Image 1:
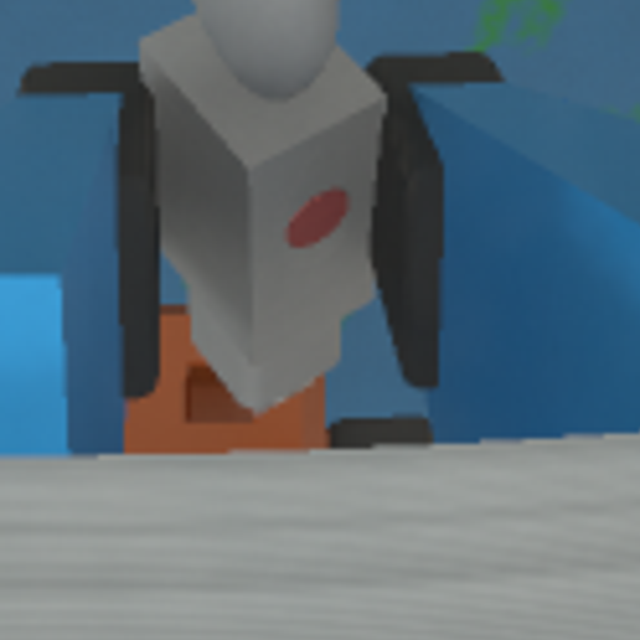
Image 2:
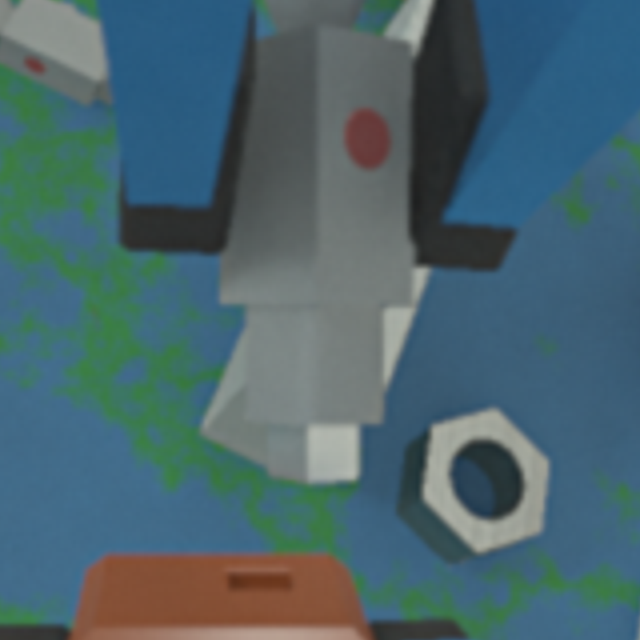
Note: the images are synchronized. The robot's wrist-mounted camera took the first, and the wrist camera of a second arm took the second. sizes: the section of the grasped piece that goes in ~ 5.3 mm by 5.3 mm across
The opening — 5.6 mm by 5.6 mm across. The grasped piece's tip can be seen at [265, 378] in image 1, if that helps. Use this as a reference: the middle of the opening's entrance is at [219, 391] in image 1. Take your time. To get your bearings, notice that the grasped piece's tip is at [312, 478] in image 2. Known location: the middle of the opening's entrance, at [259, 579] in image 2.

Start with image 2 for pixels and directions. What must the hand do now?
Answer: Swing the grasped piece's tail end 7.6 degrees toward the camera, pivoting on its tip. Roll it 33.9 degrees clockwise, as seen from its tail end. Move the grasped piece 4.4 mm left and 3.2 mm away from the camera. Then guide it straight in.
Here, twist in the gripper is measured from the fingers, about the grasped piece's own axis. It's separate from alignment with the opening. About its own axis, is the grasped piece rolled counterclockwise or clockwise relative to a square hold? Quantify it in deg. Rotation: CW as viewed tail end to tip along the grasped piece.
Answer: Counterclockwise, 30.9 degrees
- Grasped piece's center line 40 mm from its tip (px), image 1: [259, 29]
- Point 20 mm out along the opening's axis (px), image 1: [207, 282]
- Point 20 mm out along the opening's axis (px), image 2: [261, 355]
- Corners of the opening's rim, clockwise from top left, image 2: [226, 569], [288, 569], [293, 589], [228, 590]
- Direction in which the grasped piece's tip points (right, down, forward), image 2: [-0.01, 0.99, 0.15]
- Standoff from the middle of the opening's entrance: 10.1 mm
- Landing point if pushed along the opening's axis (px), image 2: [309, 592]
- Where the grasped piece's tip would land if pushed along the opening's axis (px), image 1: [268, 428]
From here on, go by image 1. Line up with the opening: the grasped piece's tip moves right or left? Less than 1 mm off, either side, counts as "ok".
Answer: Left
